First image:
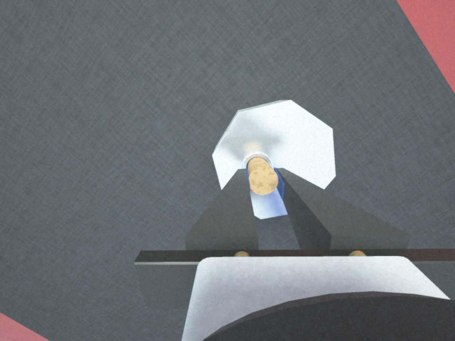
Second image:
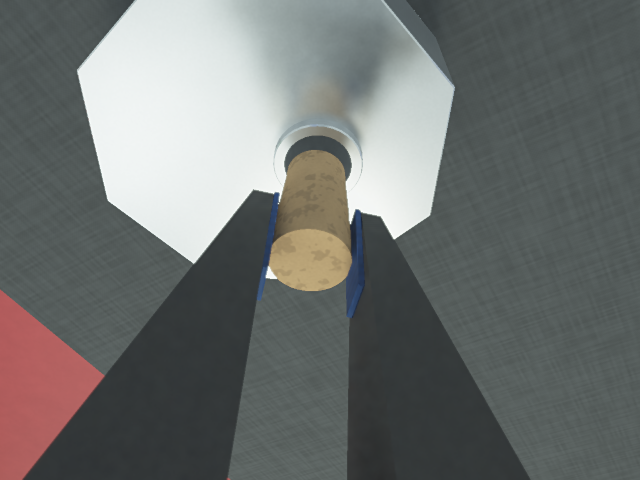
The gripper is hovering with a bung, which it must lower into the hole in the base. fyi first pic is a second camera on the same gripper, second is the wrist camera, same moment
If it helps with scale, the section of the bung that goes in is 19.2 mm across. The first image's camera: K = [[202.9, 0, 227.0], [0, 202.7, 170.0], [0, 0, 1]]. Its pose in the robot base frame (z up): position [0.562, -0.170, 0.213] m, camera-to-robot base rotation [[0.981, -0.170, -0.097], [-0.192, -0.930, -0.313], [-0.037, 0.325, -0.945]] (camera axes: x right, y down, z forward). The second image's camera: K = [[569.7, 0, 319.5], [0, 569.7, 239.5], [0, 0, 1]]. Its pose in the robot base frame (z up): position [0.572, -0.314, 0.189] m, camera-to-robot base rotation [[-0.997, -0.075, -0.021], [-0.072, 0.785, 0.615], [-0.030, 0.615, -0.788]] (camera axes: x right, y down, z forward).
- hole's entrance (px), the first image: (257,167)
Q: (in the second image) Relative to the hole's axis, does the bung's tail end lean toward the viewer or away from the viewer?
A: away
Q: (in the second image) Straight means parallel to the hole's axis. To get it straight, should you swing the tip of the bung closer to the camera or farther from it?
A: farther
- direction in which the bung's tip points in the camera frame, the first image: [0.04, -0.28, 0.96]
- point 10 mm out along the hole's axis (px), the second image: (316,184)
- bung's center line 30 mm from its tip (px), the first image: (261,177)
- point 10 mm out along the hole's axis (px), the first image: (258,171)
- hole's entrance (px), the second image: (317,165)
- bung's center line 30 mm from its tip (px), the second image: (311,242)
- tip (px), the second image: (316,174)
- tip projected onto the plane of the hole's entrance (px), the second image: (316,170)
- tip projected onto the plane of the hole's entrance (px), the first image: (257,165)
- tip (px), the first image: (257,166)
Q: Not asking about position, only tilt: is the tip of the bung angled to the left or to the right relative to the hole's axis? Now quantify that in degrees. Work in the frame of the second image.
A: 0°
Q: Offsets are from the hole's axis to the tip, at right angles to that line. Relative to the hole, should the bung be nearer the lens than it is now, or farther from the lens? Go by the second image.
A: Nearer
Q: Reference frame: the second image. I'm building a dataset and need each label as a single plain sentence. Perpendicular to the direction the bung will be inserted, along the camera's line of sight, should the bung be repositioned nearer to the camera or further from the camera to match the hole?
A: It should be repositioned nearer to the camera.
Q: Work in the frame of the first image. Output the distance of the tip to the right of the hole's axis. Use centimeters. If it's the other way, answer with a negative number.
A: +0.06
